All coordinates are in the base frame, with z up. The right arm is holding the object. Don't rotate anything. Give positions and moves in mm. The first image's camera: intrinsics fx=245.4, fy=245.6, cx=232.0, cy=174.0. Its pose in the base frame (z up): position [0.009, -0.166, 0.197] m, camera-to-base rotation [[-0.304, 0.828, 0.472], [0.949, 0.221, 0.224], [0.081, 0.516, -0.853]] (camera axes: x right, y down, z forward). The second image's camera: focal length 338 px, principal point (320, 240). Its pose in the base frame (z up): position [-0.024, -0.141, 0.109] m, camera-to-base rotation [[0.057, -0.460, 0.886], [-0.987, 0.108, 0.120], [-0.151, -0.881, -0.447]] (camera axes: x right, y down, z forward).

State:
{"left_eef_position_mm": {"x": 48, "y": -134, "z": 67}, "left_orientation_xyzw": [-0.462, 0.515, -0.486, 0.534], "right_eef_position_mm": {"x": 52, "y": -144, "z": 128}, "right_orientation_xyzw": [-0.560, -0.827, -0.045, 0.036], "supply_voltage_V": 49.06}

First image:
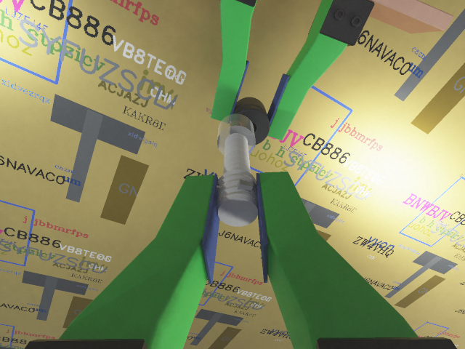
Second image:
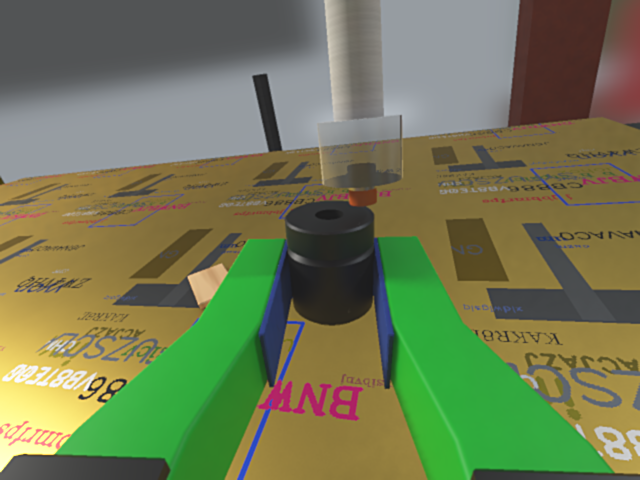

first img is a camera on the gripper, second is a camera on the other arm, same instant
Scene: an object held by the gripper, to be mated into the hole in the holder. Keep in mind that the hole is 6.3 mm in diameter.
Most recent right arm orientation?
[-0.560, -0.827, -0.045, 0.036]
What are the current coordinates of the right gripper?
{"x": 52, "y": -144, "z": 128}
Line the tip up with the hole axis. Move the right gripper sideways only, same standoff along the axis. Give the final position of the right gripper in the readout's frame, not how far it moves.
{"x": 52, "y": -137, "z": 129}
